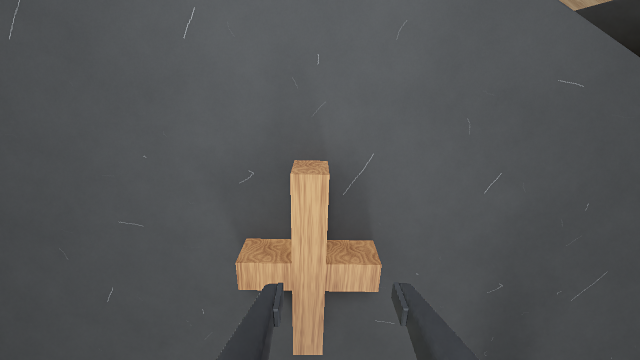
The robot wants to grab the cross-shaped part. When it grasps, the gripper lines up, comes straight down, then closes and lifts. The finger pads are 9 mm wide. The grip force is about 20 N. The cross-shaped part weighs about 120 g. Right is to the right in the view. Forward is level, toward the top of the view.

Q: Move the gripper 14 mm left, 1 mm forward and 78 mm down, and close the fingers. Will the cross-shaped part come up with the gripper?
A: Yes

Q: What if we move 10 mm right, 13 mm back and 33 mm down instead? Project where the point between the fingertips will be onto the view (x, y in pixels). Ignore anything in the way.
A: (350, 263)

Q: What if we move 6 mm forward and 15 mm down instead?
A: (335, 255)

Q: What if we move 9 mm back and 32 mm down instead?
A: (333, 260)

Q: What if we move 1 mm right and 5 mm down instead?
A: (338, 281)

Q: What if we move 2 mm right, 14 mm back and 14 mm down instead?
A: (338, 290)

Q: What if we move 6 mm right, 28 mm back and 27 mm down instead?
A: (343, 293)

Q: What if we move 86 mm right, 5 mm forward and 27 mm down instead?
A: (500, 242)
